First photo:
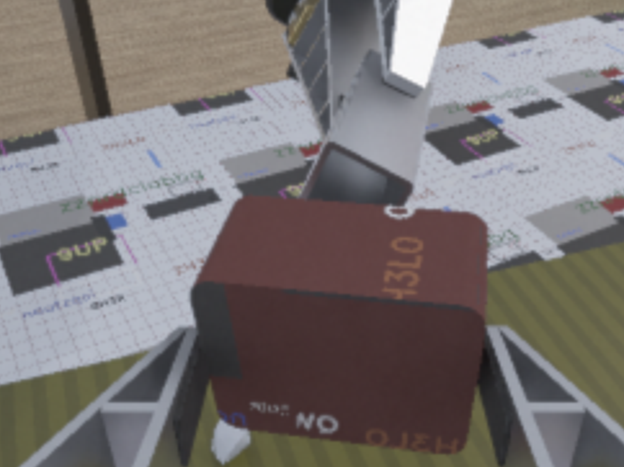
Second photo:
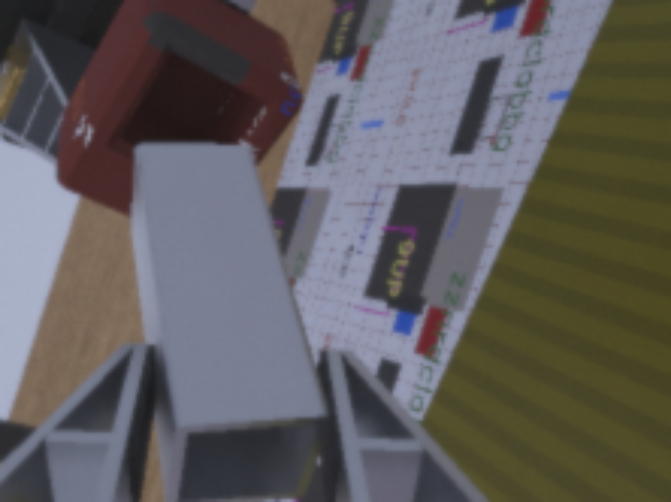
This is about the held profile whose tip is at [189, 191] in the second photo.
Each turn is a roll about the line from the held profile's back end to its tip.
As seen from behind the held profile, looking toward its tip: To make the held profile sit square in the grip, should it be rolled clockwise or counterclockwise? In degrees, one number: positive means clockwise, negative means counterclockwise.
-7
